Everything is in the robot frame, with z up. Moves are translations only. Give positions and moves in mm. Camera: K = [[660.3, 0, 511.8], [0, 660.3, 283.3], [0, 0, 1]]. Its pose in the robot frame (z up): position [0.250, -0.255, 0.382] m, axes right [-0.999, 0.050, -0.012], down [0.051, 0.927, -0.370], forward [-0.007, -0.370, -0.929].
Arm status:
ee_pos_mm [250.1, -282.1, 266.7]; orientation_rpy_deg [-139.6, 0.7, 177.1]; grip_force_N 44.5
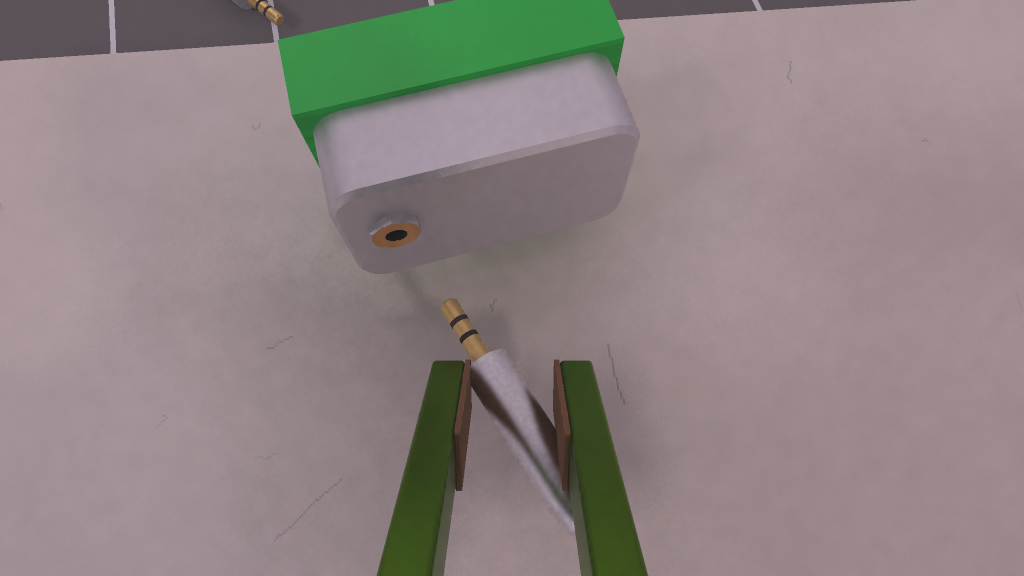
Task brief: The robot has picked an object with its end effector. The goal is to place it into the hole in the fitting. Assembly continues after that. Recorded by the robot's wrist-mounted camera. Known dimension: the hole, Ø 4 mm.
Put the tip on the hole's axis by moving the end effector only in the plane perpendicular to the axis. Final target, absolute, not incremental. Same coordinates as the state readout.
[255.6, -280.9, 275.3]
